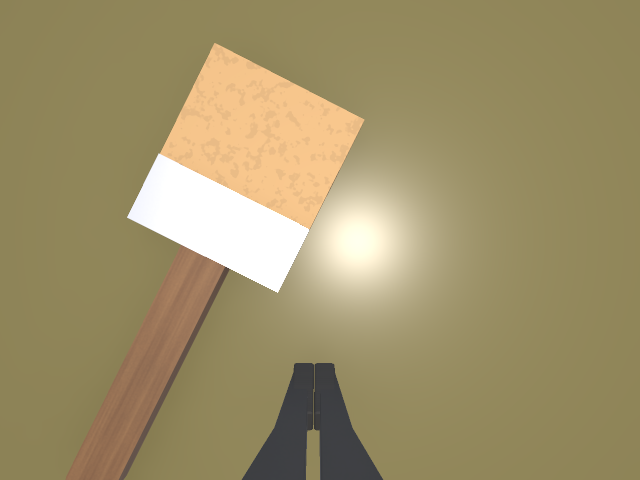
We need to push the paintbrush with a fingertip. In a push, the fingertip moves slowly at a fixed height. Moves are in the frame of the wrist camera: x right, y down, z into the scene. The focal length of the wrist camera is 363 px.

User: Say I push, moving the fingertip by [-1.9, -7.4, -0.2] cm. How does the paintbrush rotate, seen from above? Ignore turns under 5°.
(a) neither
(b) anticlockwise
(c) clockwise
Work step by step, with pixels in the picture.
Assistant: The push goes from [314, 370] to [264, 178].
In the picture, it goes mostly up.
The center of mass is at [214, 241].
The push's line passes right of the center of mass.
Pushing up, right of the center of mass, turns it counterclockwise.
Answer: b

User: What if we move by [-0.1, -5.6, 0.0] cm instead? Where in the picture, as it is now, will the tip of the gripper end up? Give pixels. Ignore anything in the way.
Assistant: [310, 226]

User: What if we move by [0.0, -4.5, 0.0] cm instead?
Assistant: [314, 254]
